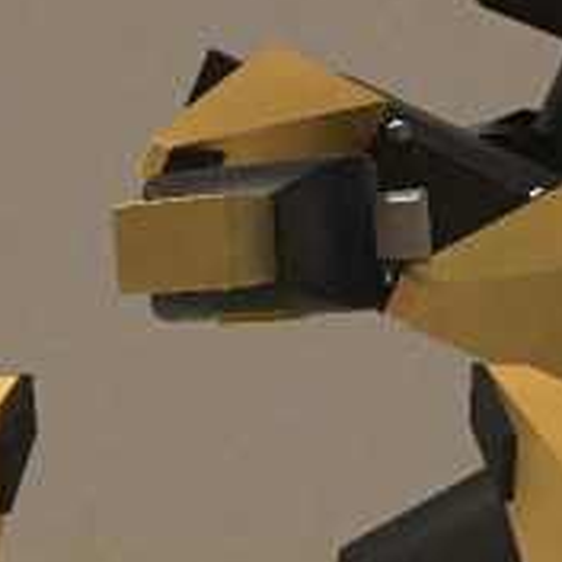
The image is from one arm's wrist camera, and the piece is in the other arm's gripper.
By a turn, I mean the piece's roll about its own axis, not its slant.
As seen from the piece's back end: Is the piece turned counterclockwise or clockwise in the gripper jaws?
clockwise
